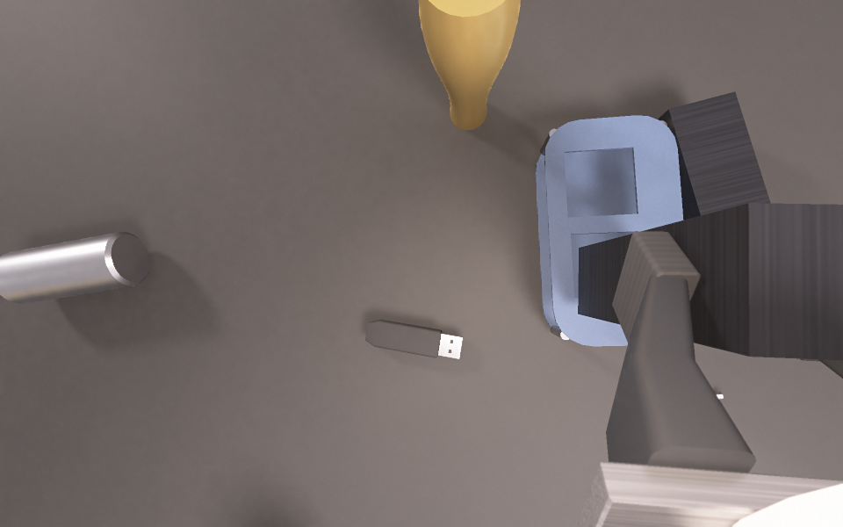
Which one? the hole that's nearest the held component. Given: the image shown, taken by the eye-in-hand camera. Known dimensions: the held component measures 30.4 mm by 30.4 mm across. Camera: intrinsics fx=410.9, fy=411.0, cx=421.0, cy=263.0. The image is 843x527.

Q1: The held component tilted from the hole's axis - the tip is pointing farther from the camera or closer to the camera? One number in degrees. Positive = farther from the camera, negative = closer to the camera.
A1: -2

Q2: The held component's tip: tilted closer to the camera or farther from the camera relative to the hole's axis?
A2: Closer

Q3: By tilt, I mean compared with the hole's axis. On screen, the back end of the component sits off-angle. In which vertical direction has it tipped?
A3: Down

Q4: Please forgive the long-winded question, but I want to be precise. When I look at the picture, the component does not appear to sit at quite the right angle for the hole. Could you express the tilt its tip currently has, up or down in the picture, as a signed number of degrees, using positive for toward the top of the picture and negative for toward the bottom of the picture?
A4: +2°

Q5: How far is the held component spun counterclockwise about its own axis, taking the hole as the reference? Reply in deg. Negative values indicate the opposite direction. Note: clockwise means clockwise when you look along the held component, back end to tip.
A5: -4

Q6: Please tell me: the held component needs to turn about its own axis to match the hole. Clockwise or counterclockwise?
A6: Counterclockwise

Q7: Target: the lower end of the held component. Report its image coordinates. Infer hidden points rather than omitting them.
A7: (612, 281)

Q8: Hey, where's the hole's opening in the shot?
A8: (606, 264)

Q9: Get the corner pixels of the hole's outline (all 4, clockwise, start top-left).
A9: (570, 234), (637, 231), (642, 296), (574, 298)

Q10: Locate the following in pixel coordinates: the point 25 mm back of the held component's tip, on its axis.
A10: (637, 281)

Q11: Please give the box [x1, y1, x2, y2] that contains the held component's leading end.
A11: [577, 247, 647, 316]

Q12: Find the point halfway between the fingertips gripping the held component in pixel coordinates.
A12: (715, 273)

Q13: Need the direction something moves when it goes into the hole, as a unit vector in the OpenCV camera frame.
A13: [0.11, 0.07, 0.99]

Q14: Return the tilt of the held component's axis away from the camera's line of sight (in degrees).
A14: 21

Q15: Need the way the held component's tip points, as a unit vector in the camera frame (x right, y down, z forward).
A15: [0.07, 0.05, 1.00]

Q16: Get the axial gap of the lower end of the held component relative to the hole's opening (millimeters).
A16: 7

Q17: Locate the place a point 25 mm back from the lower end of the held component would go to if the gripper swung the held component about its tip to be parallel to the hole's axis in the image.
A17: (634, 280)

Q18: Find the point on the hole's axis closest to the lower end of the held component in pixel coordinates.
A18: (611, 263)

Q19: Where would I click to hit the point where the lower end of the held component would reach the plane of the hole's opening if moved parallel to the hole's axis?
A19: (607, 282)
